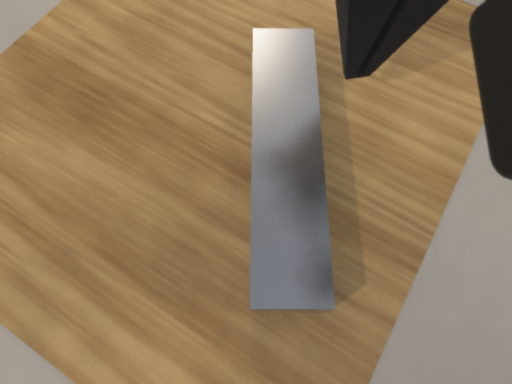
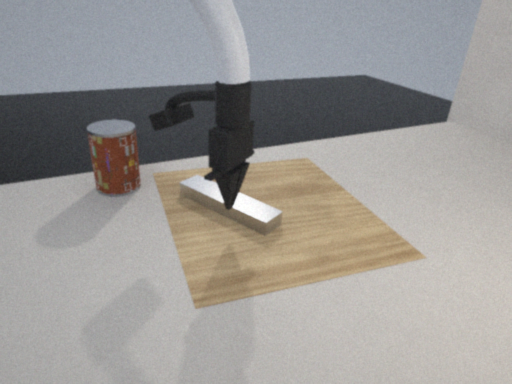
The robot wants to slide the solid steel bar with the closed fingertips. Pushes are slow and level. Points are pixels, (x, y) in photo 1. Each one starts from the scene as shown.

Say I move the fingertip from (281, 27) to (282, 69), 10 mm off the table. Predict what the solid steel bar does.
It slides along with almost no turn.

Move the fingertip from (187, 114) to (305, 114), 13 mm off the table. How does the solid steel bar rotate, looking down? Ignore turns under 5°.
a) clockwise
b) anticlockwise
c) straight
a

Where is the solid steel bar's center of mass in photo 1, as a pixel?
(285, 154)

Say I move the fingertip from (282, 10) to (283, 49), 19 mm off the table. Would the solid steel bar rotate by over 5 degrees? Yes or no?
No

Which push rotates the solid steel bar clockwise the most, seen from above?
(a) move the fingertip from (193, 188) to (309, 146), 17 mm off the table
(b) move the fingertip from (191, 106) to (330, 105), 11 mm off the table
(b)

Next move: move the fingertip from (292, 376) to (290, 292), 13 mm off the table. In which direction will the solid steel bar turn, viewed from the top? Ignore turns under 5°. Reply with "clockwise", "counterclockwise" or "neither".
neither

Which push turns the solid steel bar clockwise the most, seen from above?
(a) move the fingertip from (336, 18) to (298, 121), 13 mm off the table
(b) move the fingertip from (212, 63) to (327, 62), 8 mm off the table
(b)
